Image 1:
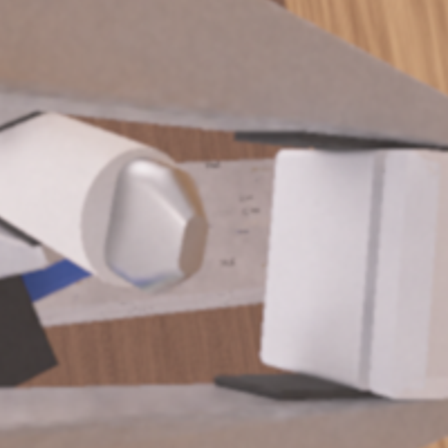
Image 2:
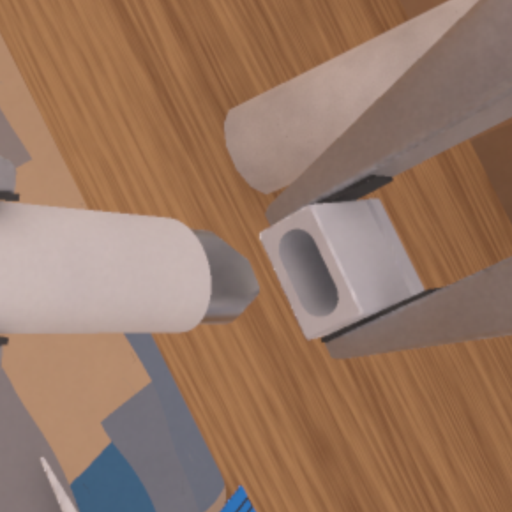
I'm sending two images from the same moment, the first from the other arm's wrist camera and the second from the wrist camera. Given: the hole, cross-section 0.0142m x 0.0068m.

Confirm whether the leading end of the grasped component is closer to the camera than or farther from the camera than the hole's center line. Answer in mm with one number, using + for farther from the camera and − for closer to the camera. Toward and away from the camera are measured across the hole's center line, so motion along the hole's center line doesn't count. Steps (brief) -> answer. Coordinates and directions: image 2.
Image 2: tip at (247, 278), hole at (307, 272)
Image 1: tip at (193, 245), hole at (323, 258)
Let g be the gap along the axis, d the offset away from image 2's camera, and s the offset downward in image 2
s ≈ -0.8 mm
In image 2 it looks 8.2 mm out along the axis: 0.51 g + 0.86 d = 8.2
In image 1 it looks 12.8 mm out along the axis: 0.47 g - 0.83 d - 0.29 s = 12.8
Solving: g = 21.3 mm, d = -3.1 mm
So: -3.1

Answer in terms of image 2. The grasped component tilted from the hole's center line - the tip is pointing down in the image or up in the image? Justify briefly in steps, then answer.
Tip at (247, 278)
30 mm back along its center line: (97, 271)
If it were straight, that would be at (108, 302)
The difference has a component of 32.8 px up in the image
At about 8.39 px/mm, that's 32.8 / 8.39 = 3.9 mm
Its tail end leans asin(3.9 / 30) = 7° that way, so its tip points down in the image
So: Down

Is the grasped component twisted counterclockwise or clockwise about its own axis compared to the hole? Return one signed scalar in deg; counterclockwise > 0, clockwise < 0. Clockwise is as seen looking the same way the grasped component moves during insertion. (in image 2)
3

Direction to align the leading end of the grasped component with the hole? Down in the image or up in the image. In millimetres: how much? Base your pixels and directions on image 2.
Down, 0.8 mm

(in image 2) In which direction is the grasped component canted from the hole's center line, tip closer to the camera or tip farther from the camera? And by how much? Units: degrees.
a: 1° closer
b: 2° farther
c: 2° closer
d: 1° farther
c

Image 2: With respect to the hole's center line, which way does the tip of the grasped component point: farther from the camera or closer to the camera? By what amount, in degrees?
Closer, 2°

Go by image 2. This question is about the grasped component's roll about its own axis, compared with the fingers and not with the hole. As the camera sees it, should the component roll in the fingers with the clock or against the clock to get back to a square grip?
with the clock

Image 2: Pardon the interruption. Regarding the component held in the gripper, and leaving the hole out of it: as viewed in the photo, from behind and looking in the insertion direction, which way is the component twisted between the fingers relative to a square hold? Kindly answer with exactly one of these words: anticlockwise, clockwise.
anticlockwise

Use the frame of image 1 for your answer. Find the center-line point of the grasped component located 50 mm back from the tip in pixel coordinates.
(42, 172)

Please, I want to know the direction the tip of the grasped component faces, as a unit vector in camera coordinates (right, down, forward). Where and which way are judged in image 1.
[0.57, 0.13, -0.81]

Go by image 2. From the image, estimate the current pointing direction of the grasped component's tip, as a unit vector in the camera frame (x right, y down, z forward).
[0.73, 0.08, 0.68]

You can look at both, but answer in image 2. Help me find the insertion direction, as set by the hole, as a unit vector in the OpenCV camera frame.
[0.69, -0.05, 0.73]

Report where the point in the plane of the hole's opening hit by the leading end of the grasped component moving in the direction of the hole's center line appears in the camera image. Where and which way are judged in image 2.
(324, 264)

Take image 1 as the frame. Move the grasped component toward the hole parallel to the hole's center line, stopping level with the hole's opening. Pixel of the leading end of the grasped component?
(291, 257)
